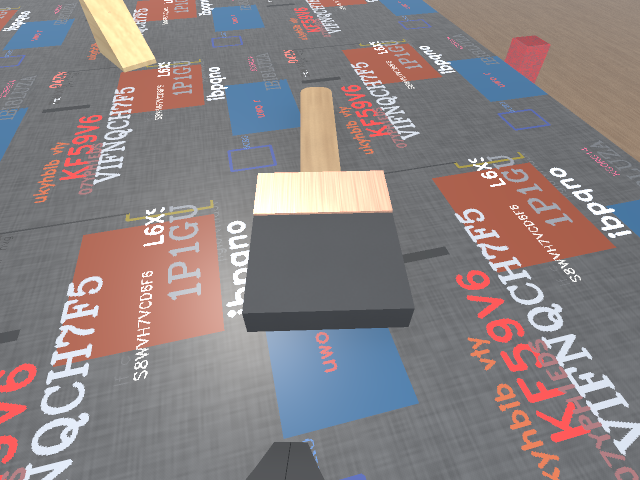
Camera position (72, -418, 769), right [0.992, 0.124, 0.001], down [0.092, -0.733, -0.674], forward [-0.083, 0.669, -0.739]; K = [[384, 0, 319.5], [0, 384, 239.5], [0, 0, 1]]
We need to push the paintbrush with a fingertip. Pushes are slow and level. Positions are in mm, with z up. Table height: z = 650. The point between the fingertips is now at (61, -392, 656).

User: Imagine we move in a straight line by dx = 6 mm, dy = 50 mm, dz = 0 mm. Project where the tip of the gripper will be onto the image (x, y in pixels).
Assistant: (332, 295)

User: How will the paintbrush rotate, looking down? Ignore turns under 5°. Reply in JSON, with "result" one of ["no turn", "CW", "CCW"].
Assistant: {"result": "no turn"}
